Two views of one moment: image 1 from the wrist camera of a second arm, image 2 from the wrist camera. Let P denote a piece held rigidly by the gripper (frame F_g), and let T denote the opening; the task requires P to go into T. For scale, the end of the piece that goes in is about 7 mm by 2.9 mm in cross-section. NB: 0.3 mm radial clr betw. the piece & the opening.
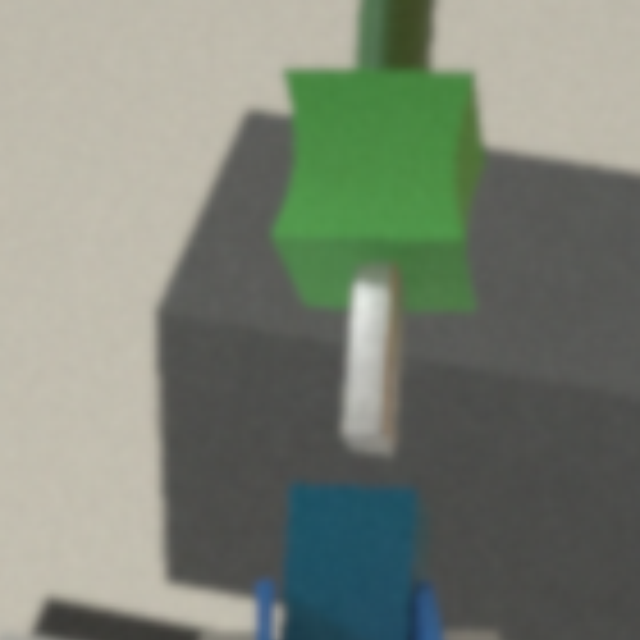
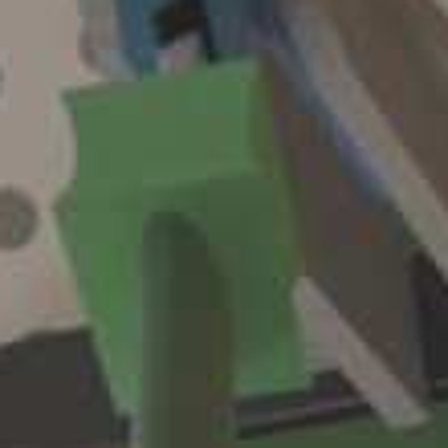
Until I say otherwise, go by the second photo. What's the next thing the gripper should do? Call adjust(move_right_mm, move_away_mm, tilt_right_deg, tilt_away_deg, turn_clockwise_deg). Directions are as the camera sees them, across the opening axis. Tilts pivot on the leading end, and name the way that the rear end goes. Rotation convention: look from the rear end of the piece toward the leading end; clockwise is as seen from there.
adjust(-0.1, 0.0, 0, 0, 0)
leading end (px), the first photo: (367, 444)
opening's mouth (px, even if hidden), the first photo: (362, 500)
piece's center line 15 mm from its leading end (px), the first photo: (382, 223)
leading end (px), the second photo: (187, 74)
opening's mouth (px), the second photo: (186, 40)
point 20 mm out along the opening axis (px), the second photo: (185, 233)
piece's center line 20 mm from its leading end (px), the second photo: (186, 273)
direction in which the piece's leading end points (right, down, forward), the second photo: [0.00, -0.64, 0.77]
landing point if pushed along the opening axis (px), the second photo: (187, 40)
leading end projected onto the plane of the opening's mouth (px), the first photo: (364, 500)
